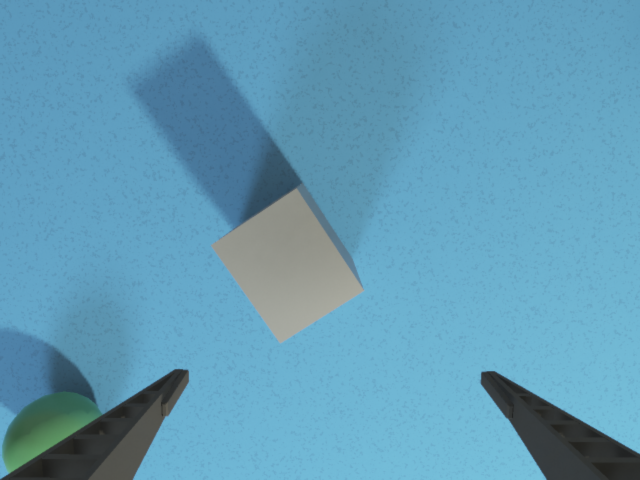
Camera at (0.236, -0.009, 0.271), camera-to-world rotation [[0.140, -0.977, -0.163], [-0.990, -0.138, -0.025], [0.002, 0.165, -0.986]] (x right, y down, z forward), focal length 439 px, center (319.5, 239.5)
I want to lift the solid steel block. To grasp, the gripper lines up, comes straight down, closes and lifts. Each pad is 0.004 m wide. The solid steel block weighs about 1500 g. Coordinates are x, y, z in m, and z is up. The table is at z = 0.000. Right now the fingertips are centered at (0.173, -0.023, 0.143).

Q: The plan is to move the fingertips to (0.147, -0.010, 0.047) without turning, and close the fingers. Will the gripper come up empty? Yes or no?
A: Yes

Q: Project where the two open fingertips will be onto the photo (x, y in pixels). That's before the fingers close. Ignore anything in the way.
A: (213, 332) and (382, 333)

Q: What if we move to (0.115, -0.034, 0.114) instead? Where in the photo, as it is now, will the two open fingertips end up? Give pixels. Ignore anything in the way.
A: (226, 477) and (453, 478)
